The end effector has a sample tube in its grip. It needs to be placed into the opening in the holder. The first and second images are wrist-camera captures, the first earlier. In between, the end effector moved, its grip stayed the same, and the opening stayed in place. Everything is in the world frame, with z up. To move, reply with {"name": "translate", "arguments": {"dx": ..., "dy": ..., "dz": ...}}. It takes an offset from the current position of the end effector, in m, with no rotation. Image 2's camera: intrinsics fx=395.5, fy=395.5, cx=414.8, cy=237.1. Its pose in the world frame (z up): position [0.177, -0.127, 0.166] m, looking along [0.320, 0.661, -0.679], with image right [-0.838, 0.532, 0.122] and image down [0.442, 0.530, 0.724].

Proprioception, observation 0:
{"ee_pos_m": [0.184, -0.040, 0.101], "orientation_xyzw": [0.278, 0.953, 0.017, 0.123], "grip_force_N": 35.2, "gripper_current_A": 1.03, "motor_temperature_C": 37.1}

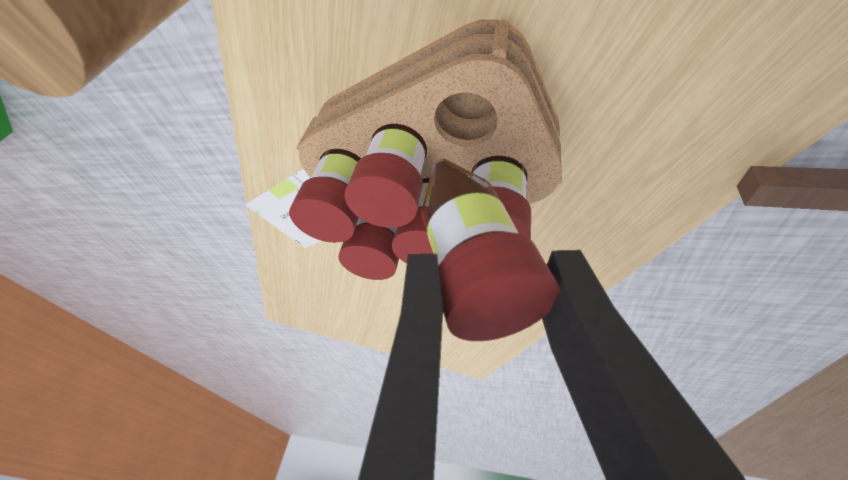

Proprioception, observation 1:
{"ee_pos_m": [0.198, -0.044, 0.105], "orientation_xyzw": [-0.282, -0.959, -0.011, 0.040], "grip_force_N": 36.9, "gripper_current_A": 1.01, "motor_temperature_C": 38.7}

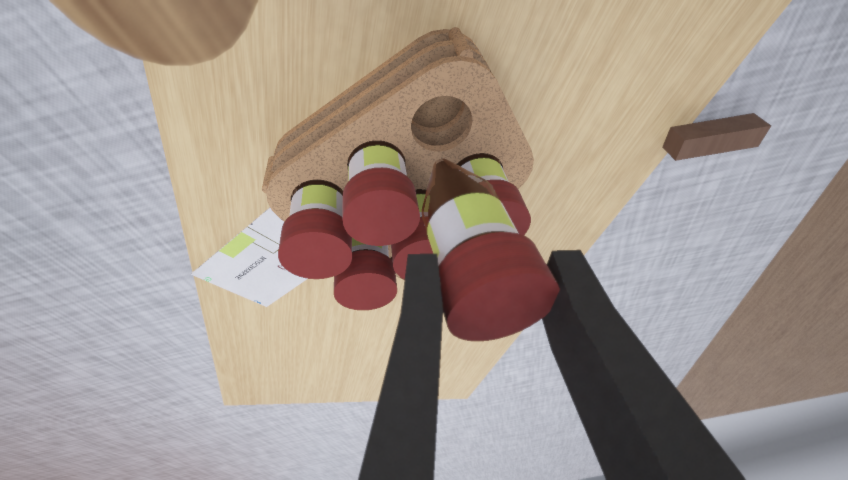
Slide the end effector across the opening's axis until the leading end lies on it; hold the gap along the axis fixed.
{"name": "translate", "arguments": {"dx": -0.003, "dy": 0.004, "dz": 0.000}}
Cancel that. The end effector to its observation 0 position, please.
{"name": "translate", "arguments": {"dx": -0.014, "dy": 0.004, "dz": -0.004}}
